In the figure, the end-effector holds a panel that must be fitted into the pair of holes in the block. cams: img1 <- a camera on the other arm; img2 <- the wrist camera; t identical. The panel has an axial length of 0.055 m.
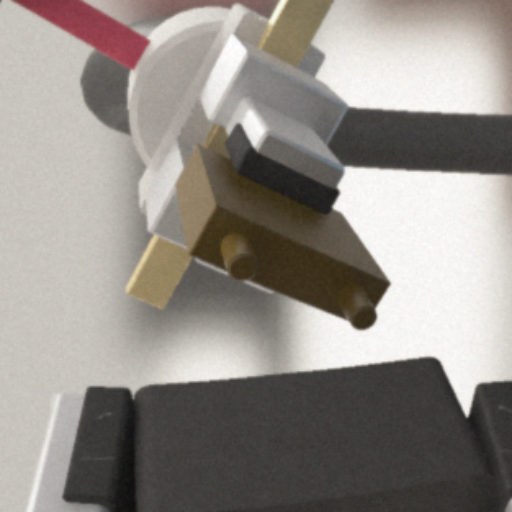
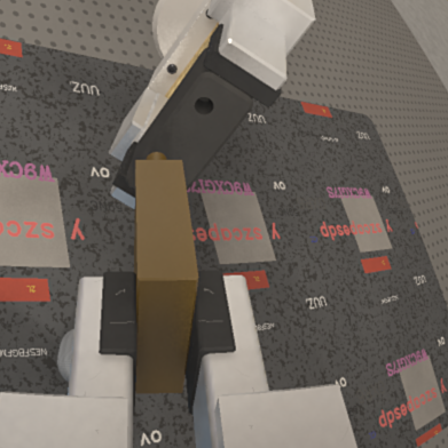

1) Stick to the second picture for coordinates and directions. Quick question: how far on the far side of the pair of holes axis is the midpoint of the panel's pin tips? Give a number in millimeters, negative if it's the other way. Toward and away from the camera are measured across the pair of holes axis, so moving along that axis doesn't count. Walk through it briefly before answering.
The second picture: tip at (154, 198), pair of holes at (180, 137)
The first picture: tip at (305, 295), pair of holes at (281, 396)
Let g be the gap along the axis, d the offset away from the second picture's camera, and s the offset to the right in the second picture
s ≈ -3.8 mm
In the second picture it looks 19.4 mm out along the axis: 0.46 g + 0.89 d + 0.02 s = 19.4
In the first picture it looks 18.3 mm out along the axis: 0.73 g - 0.37 d - 0.58 s = 18.3
Solving: g = 26.3 mm, d = 8.3 mm
So: 8.3
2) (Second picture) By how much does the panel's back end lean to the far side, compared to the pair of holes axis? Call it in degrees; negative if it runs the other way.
3
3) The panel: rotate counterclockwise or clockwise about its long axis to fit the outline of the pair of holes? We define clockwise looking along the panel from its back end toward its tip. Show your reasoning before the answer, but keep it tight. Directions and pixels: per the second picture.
Across its tip, its midline runs from (144, 198) to (164, 198)
Matched to the pair of holes, that would run from (146, 194) to (162, 202)
So it's rolled about 30° counterclockwise
So: Clockwise
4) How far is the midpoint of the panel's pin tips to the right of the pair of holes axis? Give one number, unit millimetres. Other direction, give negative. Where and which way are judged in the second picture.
-3.8
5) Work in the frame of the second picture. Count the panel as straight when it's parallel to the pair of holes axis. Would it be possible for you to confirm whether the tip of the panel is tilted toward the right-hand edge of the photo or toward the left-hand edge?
It is tilted toward the left-hand edge.
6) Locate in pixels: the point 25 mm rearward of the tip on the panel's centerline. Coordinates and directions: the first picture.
(281, 244)
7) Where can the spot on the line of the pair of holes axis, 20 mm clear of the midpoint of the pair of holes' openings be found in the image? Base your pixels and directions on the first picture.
(264, 322)
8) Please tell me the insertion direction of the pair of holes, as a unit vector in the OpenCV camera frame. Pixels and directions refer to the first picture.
[0.13, 0.43, -0.89]
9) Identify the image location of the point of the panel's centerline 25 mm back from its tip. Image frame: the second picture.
(158, 256)
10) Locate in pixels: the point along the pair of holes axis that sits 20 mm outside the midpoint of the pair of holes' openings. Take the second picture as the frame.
(174, 167)
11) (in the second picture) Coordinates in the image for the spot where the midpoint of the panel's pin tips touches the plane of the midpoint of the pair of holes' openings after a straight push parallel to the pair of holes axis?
(164, 156)
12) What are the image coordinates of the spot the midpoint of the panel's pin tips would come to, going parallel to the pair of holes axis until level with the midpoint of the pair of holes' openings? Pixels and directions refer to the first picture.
(334, 389)
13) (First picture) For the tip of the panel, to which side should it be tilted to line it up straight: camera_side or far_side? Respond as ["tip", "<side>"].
["tip", "far_side"]
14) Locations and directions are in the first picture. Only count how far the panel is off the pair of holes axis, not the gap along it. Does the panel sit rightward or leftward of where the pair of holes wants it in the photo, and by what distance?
Rightward, 9.0 mm
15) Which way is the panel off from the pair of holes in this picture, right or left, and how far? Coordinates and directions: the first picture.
Right, 9.0 mm
